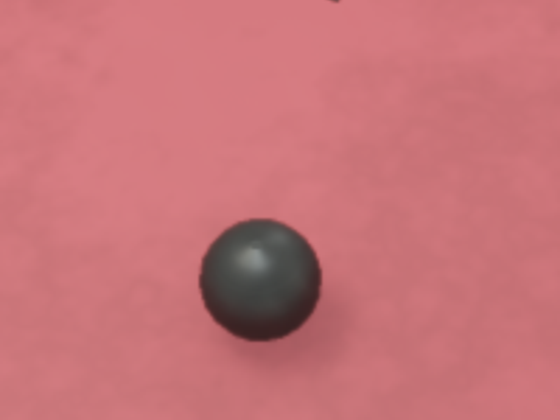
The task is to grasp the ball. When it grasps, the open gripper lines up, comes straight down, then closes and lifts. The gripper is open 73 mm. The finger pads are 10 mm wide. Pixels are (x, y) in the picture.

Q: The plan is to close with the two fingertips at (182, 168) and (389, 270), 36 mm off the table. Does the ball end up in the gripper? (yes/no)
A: no
